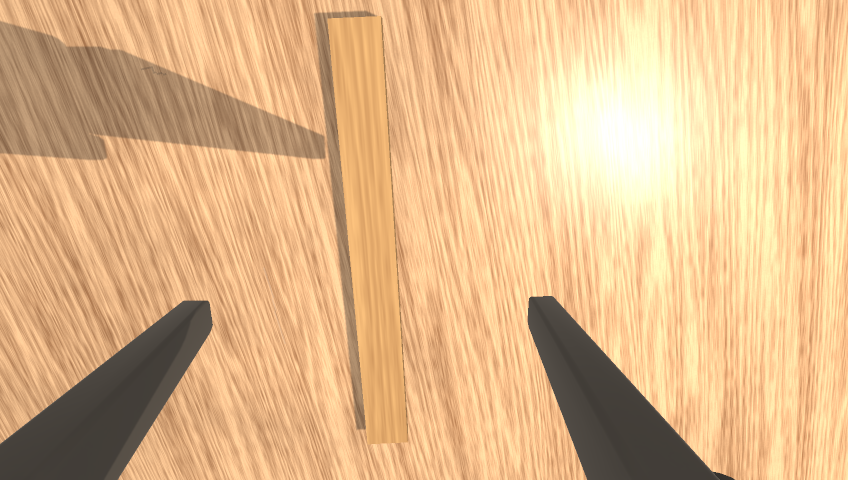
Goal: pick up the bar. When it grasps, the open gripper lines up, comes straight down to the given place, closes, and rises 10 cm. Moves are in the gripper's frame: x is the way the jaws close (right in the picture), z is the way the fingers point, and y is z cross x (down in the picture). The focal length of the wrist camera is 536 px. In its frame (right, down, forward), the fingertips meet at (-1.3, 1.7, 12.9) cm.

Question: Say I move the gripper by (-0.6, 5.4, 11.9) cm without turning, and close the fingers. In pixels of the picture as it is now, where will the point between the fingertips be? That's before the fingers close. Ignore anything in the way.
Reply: (379, 299)

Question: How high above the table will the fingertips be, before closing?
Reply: 0.9 cm

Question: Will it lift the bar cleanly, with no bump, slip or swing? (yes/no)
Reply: yes

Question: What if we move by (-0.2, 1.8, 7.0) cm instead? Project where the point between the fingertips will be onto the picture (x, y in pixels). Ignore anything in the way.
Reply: (379, 270)

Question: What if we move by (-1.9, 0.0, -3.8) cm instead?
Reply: (243, 415)
